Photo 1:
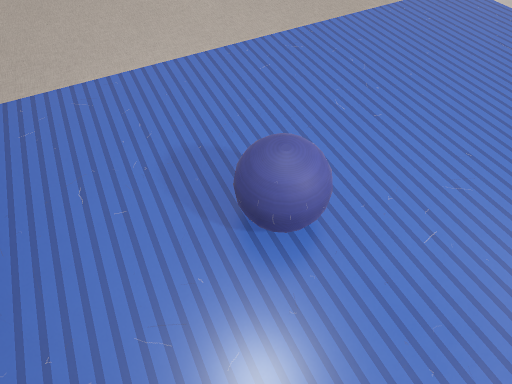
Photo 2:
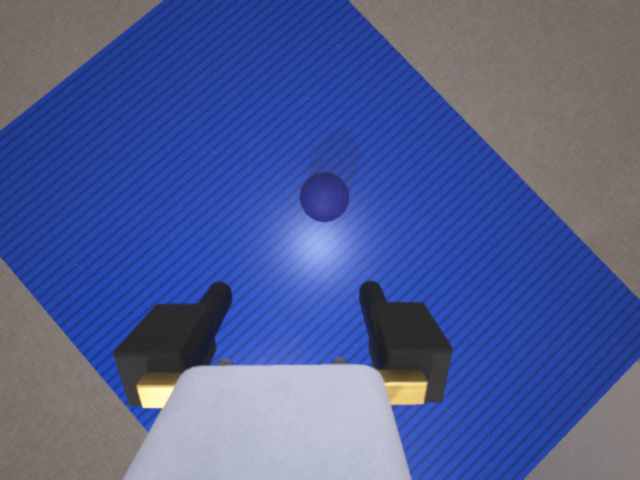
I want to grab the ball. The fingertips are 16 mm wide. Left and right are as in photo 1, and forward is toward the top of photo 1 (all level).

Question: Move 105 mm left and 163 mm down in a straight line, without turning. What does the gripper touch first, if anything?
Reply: The ball
